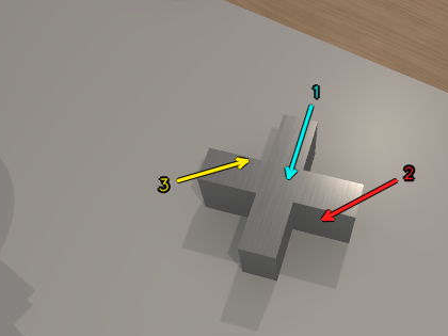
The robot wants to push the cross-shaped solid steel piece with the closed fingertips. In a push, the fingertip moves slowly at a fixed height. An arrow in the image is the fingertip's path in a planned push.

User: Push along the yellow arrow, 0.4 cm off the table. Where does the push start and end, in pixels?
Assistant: From [178, 180] to [246, 160]

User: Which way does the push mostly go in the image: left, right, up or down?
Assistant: right

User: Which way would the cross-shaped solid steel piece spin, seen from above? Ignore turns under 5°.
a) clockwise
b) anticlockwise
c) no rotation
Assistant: a
